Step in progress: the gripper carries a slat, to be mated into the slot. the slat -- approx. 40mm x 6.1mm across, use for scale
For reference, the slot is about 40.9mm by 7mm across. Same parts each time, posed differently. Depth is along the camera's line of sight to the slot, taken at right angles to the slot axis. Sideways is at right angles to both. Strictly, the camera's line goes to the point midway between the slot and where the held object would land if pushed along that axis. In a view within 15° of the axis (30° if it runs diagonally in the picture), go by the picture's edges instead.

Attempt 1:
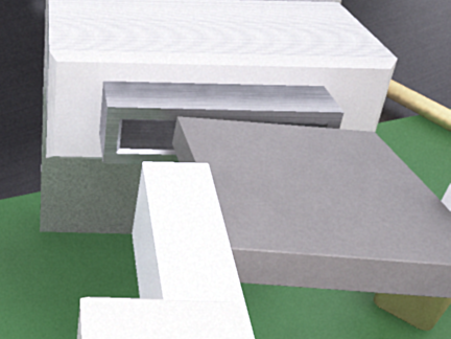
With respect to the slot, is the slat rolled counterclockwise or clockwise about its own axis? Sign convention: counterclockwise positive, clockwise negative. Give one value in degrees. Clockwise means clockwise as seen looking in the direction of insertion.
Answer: -3
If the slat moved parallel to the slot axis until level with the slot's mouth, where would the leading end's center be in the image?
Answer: (270, 134)

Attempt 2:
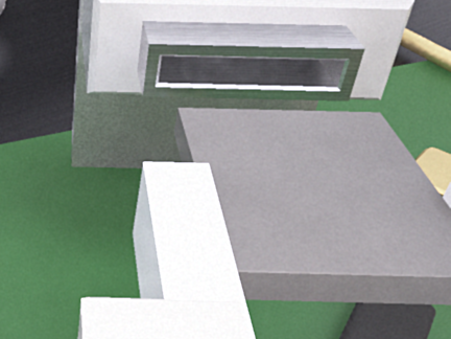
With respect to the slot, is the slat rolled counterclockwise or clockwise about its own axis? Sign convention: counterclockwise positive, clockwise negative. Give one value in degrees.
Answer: 0
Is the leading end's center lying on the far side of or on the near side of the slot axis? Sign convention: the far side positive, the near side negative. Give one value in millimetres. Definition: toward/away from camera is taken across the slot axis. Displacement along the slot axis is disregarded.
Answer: 0.0
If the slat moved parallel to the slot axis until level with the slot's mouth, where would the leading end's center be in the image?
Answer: (251, 73)

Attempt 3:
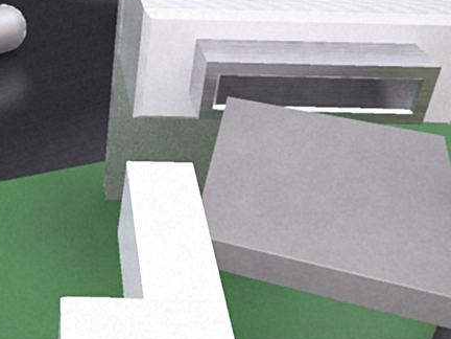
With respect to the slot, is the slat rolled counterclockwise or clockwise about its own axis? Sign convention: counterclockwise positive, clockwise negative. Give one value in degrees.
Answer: 0
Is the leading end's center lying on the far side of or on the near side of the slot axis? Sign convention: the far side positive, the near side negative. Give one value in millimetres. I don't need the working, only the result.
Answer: +2.4
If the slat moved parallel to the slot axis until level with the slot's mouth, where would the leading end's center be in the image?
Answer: (313, 107)

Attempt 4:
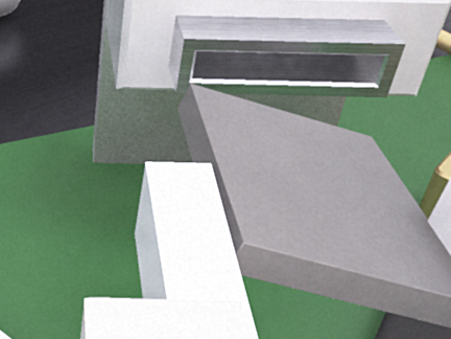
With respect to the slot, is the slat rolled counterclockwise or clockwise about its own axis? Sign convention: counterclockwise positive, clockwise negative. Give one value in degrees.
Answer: -17
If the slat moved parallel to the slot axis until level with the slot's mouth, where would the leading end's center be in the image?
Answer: (254, 77)

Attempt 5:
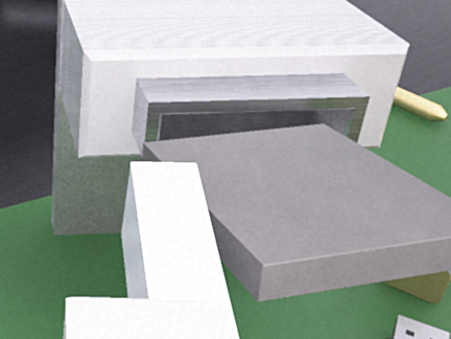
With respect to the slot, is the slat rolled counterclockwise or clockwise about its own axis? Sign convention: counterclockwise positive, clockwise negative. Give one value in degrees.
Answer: 0
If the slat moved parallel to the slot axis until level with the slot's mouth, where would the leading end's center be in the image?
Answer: (223, 130)

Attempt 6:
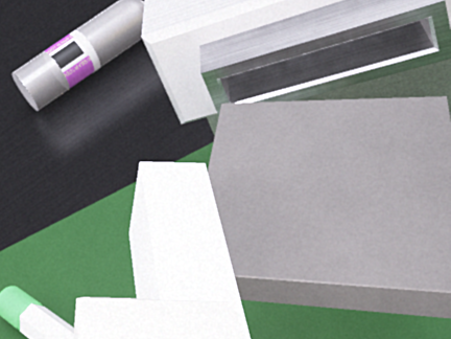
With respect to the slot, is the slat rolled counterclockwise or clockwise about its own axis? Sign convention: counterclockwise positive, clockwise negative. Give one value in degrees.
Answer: -10
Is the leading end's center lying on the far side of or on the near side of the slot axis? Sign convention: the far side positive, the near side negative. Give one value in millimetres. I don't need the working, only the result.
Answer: +2.7
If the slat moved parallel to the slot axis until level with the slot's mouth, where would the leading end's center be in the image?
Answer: (318, 78)

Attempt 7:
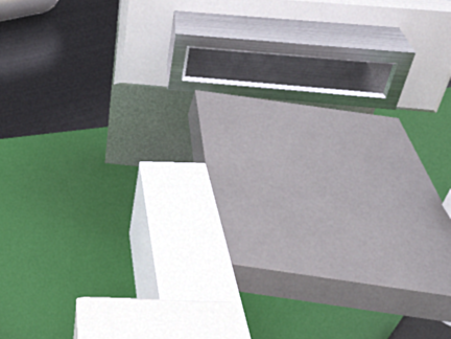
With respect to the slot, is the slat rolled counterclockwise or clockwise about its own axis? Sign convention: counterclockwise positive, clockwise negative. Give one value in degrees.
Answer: -5
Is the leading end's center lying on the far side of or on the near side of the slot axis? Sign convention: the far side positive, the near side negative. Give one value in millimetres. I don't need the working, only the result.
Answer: +3.7
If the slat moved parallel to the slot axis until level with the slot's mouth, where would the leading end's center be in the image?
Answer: (283, 88)

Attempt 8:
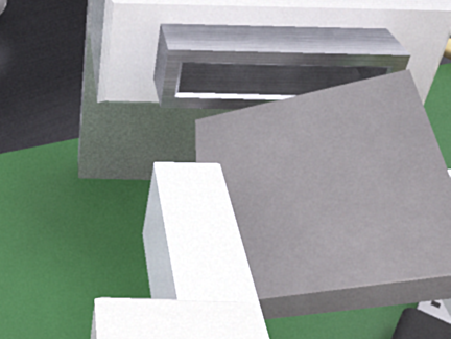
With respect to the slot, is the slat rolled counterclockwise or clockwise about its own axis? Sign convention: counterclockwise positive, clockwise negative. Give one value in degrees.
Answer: +27
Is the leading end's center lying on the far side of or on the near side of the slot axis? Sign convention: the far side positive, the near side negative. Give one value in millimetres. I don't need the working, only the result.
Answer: +3.4
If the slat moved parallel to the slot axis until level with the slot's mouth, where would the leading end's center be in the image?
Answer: (291, 92)
